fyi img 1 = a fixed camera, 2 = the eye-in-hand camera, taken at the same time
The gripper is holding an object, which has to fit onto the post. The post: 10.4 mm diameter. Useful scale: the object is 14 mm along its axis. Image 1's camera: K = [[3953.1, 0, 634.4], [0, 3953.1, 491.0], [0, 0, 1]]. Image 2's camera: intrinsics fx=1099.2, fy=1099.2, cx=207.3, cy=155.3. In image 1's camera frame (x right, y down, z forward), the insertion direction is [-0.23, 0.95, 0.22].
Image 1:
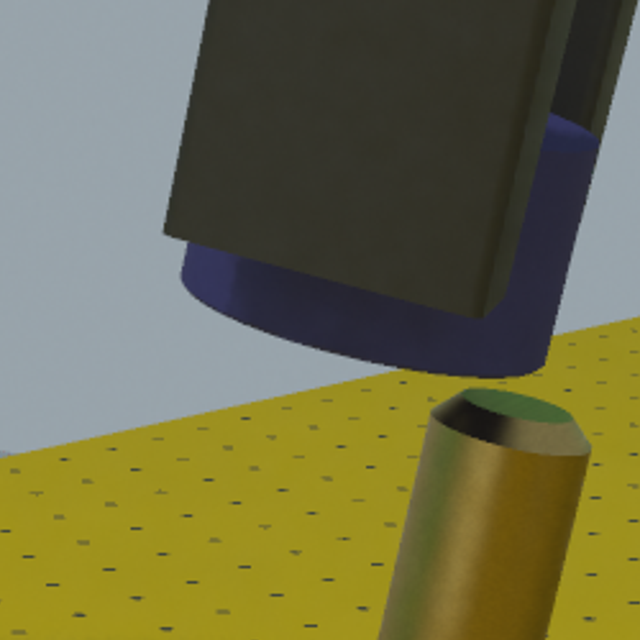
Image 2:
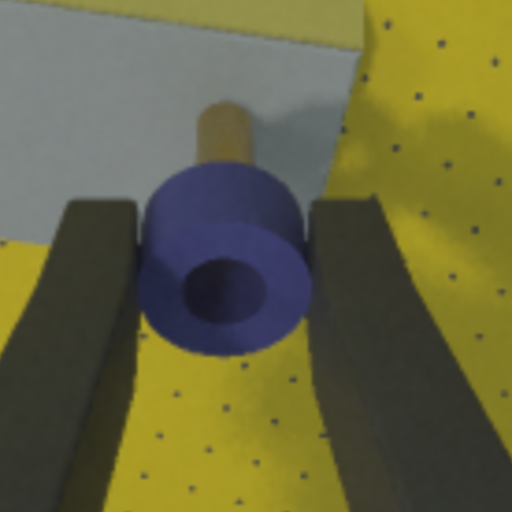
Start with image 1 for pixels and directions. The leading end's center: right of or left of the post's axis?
left

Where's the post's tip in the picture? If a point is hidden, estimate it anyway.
(517, 405)

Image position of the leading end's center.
(363, 321)

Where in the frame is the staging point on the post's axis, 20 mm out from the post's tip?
(590, 95)

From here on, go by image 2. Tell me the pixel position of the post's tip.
(227, 272)

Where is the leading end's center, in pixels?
(222, 227)

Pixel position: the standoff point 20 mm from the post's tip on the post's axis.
(229, 364)

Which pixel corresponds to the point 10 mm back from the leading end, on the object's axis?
(223, 271)

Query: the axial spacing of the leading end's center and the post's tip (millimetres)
2.9

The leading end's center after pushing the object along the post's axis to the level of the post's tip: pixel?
(222, 216)

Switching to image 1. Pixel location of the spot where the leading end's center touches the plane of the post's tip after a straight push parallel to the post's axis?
(353, 365)
